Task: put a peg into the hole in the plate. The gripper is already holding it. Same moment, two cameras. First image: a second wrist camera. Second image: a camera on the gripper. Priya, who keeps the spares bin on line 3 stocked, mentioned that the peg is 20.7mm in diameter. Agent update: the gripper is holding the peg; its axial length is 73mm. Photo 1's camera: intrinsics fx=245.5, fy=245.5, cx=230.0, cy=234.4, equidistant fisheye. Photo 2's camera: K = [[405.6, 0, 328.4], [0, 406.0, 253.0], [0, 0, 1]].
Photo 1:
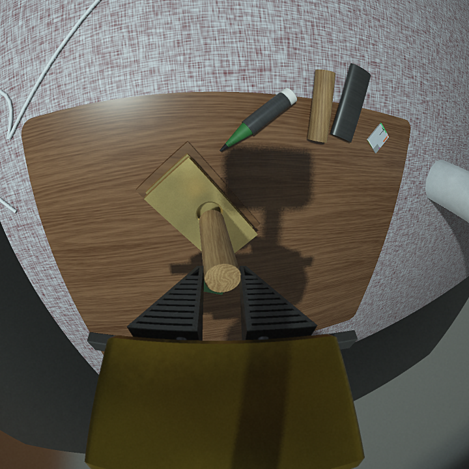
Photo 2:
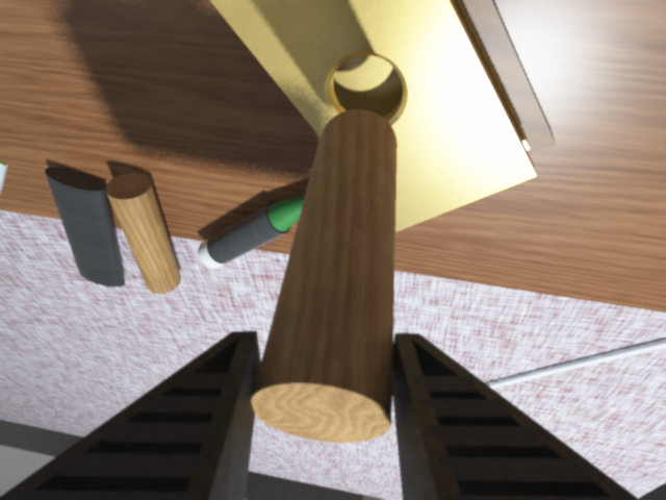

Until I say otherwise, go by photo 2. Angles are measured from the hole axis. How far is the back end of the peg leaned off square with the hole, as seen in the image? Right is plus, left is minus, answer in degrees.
4°
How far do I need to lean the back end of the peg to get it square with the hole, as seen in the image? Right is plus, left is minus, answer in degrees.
-4°
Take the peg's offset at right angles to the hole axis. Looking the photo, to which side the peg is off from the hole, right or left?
Right
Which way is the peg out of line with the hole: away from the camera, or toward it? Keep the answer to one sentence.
It is out of line away from the camera.
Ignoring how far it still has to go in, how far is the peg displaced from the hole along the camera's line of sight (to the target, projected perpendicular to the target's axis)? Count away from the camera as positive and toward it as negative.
+3.3 mm
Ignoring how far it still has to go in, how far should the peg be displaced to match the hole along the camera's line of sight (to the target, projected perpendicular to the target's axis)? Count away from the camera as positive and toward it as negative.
-3.3 mm
